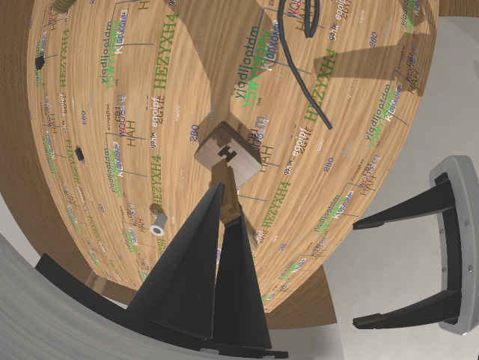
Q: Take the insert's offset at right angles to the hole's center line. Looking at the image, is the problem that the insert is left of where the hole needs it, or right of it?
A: It's left of it.

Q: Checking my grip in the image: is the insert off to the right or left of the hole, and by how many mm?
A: Left, 2.1 mm

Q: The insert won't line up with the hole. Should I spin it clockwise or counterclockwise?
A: Spin it 11° counterclockwise.

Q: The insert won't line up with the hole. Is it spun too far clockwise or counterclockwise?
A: It's spun 11° too far clockwise.

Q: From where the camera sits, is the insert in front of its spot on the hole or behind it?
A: behind

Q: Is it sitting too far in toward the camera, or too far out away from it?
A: Too far out away from it

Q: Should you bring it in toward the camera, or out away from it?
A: In toward the camera

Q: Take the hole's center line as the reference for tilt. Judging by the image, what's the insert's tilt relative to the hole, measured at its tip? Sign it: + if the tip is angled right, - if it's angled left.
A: -8°

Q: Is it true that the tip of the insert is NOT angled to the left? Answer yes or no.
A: no

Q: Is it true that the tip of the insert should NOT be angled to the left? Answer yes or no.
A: yes
